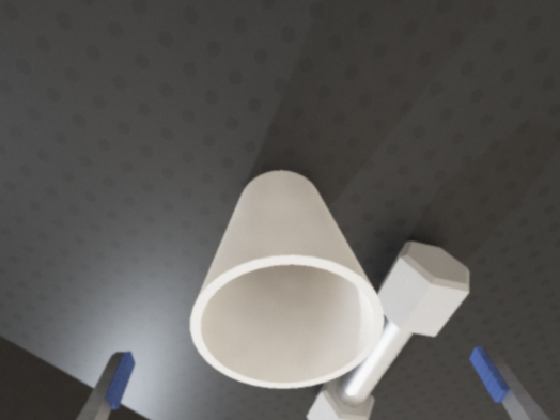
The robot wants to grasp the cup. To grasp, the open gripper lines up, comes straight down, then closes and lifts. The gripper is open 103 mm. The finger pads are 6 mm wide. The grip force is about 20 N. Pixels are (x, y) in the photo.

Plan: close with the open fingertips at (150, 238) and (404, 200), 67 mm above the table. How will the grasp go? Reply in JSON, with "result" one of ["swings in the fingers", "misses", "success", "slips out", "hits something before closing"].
{"result": "slips out"}
